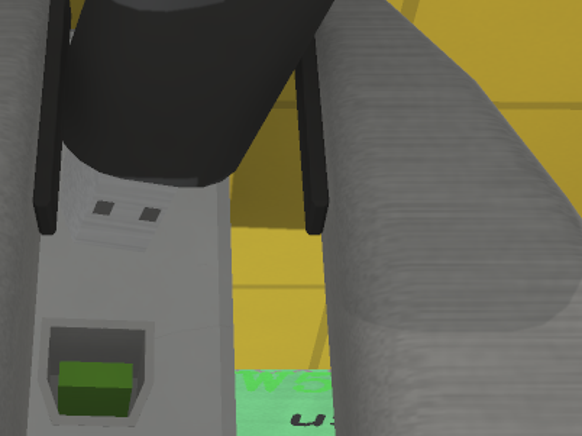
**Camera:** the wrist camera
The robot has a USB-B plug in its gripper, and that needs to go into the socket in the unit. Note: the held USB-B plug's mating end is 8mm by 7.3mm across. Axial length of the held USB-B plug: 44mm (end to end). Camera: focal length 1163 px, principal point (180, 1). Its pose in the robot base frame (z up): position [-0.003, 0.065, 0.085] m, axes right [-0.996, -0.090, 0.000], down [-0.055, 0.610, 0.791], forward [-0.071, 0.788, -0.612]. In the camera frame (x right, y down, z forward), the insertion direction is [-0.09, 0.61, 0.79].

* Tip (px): (109, 208)
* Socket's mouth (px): (96, 371)
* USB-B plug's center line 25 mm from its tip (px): (202, 5)
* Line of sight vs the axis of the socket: 20 degrees
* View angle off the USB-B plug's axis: 34 degrees
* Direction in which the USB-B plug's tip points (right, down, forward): [-0.28, 0.64, 0.71]

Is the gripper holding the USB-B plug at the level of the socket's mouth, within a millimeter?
No
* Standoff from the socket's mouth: 16.7 mm
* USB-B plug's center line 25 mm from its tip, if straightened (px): (126, 19)

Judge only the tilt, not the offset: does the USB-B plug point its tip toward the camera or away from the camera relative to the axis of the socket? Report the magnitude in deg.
Toward, 5 degrees

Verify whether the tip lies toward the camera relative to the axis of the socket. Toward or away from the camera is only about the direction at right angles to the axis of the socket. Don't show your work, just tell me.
No

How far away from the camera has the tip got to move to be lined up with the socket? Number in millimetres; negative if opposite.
-7.0

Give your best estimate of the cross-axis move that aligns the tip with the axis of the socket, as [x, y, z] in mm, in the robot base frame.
[0.2, 0.0, 7.0]

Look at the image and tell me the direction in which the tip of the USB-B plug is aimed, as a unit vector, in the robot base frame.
[0.19, 0.98, 0.07]

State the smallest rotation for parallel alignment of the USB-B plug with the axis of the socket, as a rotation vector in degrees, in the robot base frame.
[-4, 0, 11]

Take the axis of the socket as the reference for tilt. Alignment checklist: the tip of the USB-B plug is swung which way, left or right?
left

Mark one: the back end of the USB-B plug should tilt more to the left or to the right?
left

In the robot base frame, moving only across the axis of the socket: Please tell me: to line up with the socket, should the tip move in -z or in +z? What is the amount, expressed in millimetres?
+z, 7.0 mm
